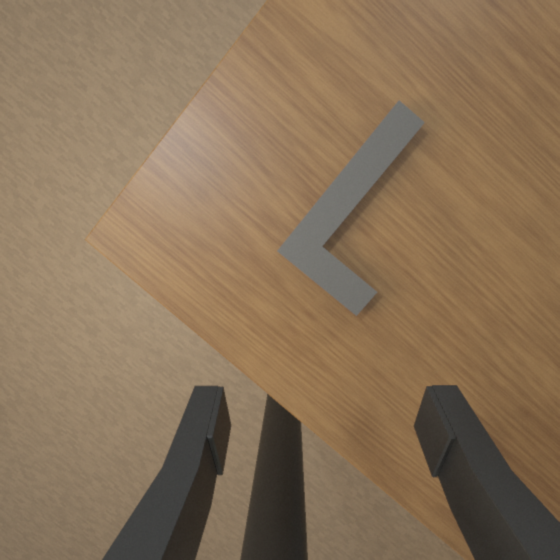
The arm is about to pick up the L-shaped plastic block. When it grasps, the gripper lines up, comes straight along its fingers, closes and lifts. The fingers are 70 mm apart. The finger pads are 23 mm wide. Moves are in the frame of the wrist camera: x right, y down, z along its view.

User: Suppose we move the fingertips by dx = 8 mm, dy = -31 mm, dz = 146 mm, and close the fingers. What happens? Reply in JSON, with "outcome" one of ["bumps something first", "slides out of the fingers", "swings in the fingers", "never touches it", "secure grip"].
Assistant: {"outcome": "bumps something first"}

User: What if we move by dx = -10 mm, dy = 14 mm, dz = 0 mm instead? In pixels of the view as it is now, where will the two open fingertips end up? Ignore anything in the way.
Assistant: (201, 444) and (392, 445)

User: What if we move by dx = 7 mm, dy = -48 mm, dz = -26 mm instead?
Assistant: (237, 278) and (486, 274)

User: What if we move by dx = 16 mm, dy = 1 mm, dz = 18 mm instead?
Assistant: (273, 391) and (439, 390)

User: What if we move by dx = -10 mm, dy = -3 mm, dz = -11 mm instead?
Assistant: (192, 410) and (403, 410)
